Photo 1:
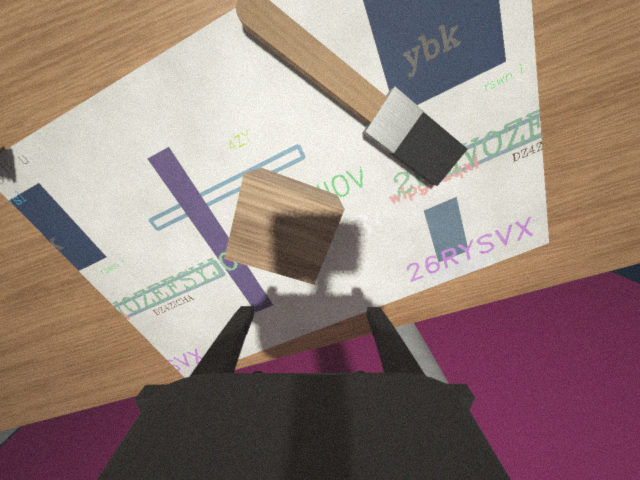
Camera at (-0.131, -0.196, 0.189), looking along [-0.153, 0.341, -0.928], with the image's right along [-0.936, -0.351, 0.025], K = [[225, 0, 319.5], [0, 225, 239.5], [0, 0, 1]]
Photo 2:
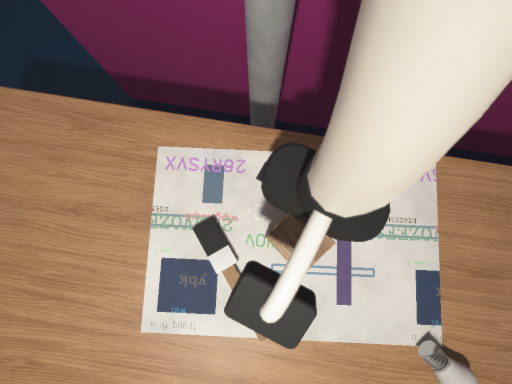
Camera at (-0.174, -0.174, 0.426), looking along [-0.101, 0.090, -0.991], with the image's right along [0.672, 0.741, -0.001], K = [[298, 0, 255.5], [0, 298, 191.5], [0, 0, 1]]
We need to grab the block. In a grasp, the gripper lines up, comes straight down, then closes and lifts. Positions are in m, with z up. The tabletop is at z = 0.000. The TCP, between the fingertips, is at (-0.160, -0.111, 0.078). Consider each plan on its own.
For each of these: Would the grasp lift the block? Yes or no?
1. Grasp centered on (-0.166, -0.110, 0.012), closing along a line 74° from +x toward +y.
No
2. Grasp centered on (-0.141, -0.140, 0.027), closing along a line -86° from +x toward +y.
Yes
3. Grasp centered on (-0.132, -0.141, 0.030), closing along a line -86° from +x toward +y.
Yes
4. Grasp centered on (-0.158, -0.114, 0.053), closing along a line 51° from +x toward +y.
No
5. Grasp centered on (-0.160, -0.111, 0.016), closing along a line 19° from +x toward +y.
No
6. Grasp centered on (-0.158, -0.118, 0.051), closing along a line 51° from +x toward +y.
No
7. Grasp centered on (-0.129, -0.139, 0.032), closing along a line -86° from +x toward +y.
Yes
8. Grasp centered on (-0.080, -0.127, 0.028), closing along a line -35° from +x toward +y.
No
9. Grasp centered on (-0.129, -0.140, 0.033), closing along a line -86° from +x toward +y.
Yes
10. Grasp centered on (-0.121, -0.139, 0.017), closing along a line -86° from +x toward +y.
Yes
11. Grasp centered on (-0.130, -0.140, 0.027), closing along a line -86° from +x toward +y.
Yes
